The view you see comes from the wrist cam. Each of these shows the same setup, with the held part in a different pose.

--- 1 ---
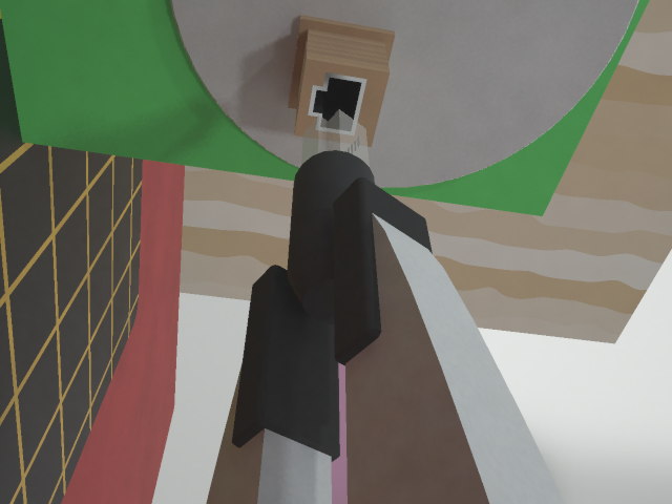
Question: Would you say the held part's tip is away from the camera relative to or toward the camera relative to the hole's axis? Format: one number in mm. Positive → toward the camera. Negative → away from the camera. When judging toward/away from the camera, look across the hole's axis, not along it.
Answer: 1.6
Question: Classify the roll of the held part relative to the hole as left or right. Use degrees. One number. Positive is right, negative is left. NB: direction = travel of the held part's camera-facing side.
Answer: 28
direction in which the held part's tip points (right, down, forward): [-0.01, -0.65, 0.76]
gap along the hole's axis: 16.9 mm

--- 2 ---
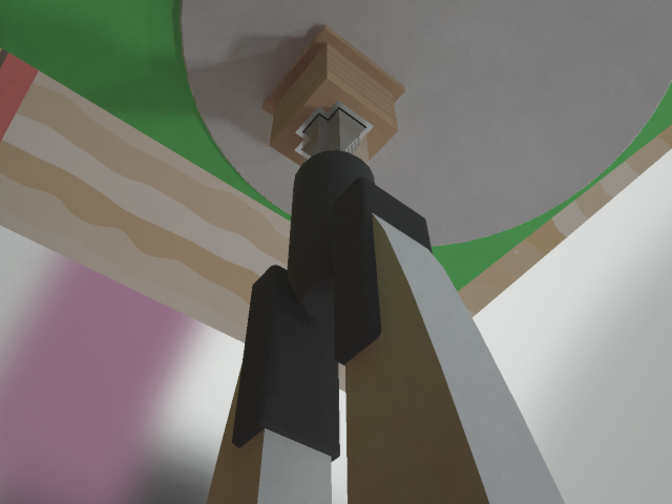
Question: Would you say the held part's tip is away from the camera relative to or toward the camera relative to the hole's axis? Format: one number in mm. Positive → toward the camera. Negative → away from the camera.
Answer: 0.0
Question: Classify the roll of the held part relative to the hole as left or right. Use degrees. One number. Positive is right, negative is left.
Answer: 0
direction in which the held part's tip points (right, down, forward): [-0.01, -0.65, 0.76]
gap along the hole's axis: 0.3 mm

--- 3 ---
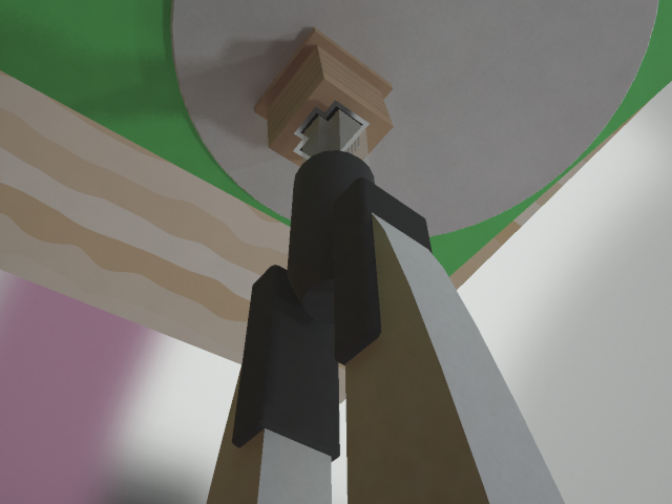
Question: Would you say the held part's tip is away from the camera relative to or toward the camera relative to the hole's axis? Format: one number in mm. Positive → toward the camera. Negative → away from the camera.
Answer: 1.5
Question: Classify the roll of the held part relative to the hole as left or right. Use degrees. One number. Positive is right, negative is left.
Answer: 0
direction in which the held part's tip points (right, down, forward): [-0.01, -0.65, 0.76]
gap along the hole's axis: 3.5 mm
